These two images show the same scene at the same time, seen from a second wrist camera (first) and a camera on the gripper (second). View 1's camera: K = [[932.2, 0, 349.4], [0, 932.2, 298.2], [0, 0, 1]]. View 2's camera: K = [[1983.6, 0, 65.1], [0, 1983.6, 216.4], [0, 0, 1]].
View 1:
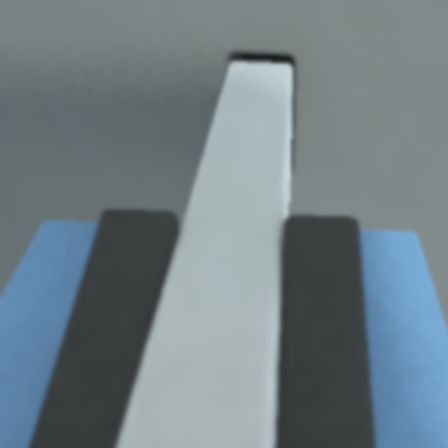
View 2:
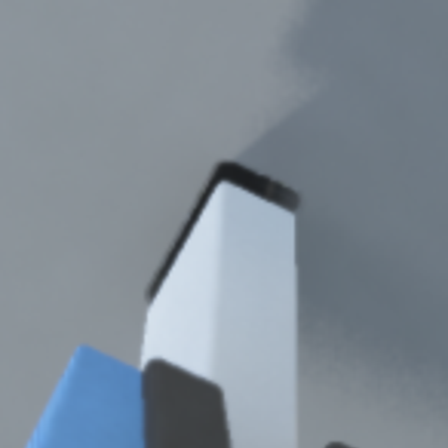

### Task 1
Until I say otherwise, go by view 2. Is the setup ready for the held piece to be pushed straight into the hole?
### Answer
Yes. It's lined up and straight, so slide it straight in.

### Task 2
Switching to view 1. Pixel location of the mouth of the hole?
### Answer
(260, 116)

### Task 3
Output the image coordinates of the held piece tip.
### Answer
(260, 124)

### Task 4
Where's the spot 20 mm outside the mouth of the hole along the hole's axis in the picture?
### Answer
(253, 174)

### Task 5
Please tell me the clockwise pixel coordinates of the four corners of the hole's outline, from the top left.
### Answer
(227, 52), (294, 55), (291, 177), (228, 174)

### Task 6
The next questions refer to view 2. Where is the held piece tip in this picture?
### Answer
(220, 267)

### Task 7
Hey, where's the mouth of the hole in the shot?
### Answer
(223, 249)

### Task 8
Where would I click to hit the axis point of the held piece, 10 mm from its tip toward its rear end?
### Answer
(216, 318)

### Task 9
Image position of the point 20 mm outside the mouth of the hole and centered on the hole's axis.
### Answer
(215, 353)

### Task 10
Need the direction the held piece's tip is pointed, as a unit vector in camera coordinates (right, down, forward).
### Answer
[0.10, -0.40, 0.91]

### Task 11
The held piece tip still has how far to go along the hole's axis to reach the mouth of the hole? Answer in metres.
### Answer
0.0036 m

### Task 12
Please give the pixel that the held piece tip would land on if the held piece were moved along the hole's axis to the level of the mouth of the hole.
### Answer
(221, 250)

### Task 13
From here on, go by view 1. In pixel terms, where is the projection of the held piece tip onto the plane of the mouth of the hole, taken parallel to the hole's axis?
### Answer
(261, 115)
